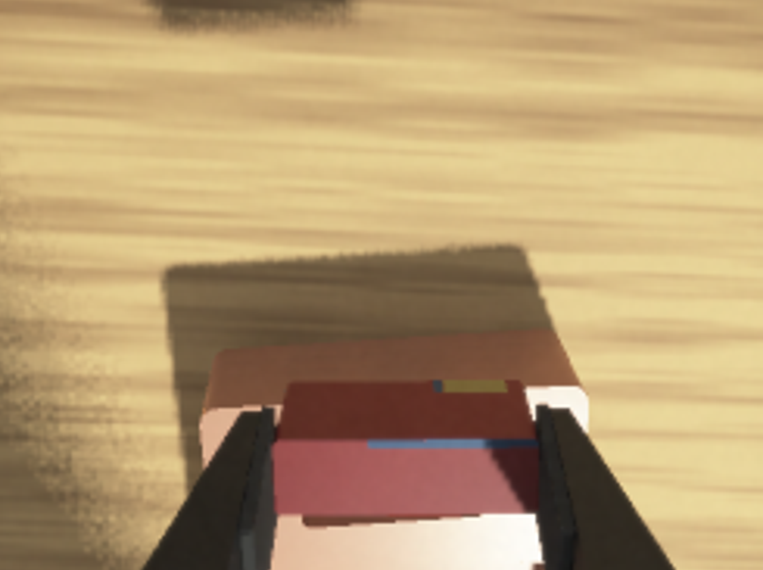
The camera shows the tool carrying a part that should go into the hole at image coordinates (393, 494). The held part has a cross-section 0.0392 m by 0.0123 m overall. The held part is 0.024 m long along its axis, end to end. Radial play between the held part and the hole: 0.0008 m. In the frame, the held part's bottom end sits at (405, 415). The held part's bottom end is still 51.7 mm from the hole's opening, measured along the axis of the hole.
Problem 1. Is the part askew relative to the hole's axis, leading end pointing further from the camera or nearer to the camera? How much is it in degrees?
further, 4 degrees

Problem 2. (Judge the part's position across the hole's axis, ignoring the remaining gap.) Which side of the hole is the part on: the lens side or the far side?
the lens side

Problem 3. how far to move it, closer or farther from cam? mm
farther, 44.5 mm

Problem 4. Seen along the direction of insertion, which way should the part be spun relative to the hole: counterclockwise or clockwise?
It should be spun counterclockwise.

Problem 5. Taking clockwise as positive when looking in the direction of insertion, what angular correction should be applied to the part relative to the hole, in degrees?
-2°

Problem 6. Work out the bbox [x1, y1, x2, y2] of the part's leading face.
[286, 379, 524, 450]

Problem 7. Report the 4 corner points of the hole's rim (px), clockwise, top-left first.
(297, 472), (485, 460), (487, 516), (302, 528)

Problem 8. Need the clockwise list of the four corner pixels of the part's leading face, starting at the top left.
(286, 381), (524, 379), (522, 448), (288, 450)

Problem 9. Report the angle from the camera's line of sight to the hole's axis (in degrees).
30 degrees

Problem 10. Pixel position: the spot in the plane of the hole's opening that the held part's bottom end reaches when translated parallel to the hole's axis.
(389, 304)
